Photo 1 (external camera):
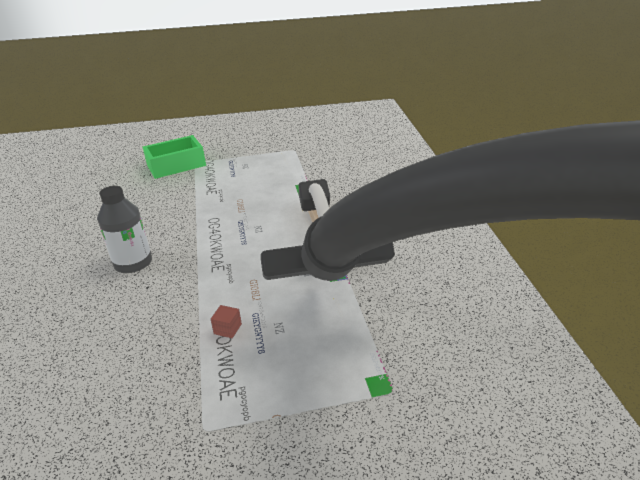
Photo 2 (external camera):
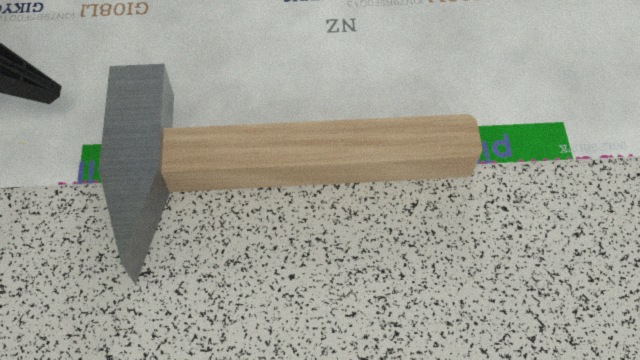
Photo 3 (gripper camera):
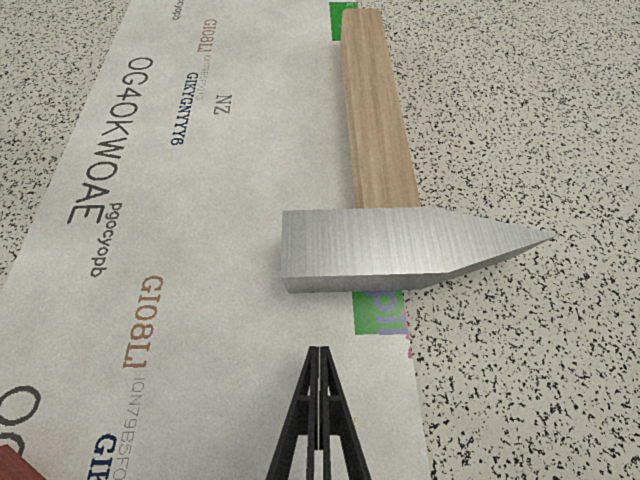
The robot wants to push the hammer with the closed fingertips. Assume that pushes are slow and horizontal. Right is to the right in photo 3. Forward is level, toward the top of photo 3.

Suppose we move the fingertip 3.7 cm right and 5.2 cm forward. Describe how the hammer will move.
It slides along with almost no turn.
